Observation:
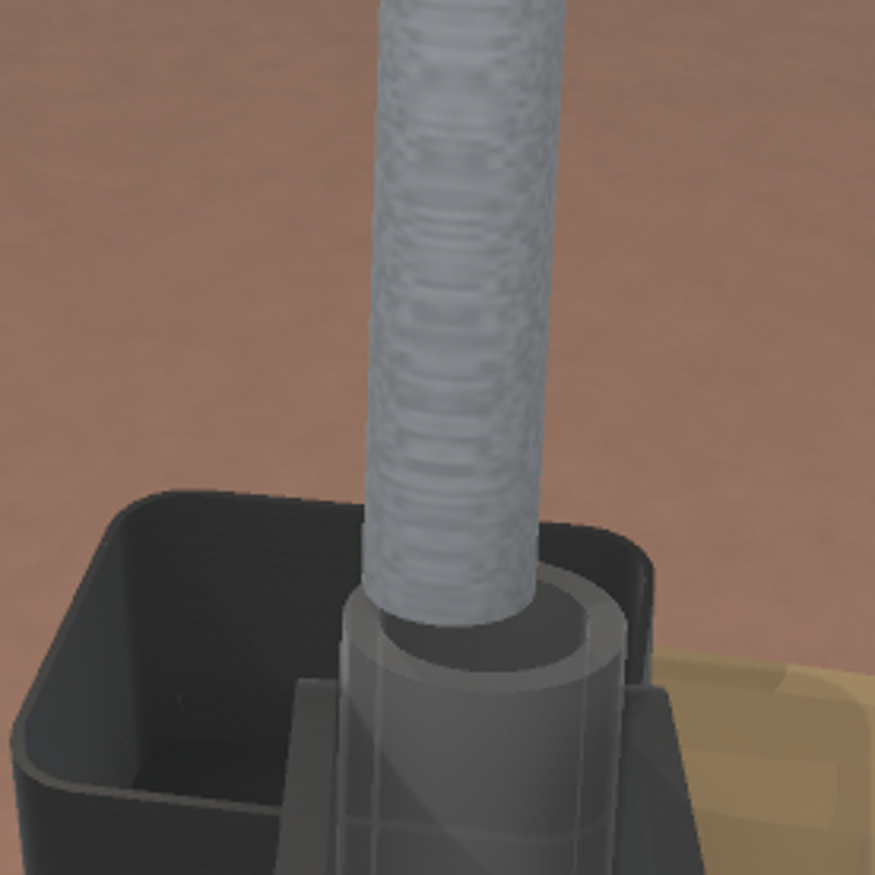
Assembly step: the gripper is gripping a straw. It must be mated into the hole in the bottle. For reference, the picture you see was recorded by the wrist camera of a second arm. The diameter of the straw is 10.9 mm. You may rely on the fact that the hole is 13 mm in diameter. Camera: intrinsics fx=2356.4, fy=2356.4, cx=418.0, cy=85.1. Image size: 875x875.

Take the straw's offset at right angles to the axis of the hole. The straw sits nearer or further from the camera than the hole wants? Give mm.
Further, 3 mm.
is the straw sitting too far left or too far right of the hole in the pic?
too far left
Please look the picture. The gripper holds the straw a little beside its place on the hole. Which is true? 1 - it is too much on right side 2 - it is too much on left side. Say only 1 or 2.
2
